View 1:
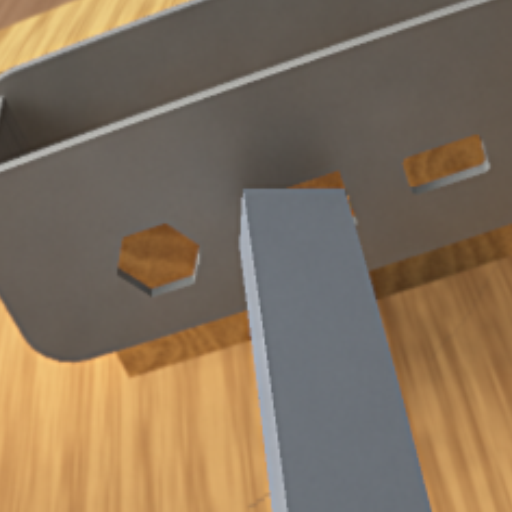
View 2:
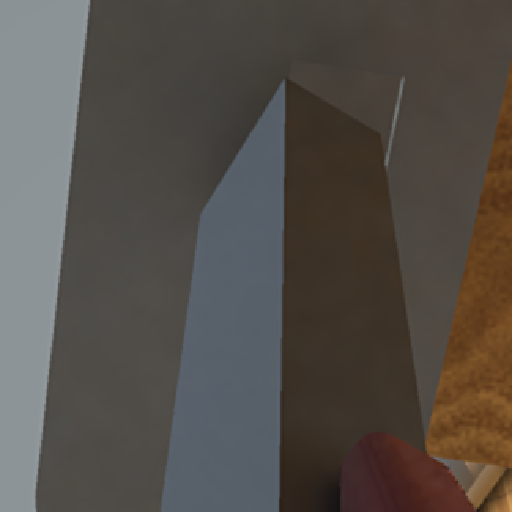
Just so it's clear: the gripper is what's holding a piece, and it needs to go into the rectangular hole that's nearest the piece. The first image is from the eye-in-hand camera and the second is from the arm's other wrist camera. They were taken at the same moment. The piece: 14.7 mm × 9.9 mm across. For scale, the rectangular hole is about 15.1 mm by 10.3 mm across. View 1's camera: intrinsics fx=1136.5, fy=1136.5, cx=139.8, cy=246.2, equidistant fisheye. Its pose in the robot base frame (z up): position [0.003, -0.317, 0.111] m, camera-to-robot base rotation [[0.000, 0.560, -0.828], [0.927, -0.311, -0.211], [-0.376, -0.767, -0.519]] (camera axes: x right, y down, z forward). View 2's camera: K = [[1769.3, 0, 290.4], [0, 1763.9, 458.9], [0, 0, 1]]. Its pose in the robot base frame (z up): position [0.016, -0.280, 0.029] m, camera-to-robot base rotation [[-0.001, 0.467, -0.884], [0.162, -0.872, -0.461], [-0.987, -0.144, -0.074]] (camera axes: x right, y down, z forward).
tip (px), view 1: (291, 216)
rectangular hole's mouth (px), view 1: (301, 213)
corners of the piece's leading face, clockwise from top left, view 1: (242, 187), (344, 187), (337, 244), (239, 244)
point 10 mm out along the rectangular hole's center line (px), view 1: (309, 250)
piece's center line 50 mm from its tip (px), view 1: (338, 460)
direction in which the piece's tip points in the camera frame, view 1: [0.00, -0.56, 0.83]
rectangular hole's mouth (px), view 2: (334, 148)
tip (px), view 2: (289, 173)
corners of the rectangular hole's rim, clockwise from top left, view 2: (292, 59), (404, 77), (373, 232), (266, 216)
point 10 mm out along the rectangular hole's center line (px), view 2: (336, 183)
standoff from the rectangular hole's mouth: 6 mm
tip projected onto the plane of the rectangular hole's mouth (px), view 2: (289, 152)
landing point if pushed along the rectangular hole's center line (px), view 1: (286, 194)
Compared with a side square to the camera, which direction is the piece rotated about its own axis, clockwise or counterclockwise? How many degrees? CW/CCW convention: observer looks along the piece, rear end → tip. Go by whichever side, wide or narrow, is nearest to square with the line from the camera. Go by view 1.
clockwise, 14°
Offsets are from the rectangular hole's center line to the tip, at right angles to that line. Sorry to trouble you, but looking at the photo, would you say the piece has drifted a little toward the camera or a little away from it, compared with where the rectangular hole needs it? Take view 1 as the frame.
toward
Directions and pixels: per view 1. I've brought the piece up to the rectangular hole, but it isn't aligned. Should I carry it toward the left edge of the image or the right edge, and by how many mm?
The right edge, 2 mm
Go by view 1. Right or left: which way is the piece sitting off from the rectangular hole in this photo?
left
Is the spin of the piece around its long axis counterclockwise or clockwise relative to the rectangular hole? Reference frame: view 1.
clockwise
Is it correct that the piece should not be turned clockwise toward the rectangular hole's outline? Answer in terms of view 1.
Yes
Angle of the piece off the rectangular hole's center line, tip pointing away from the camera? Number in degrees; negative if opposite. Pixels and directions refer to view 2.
0
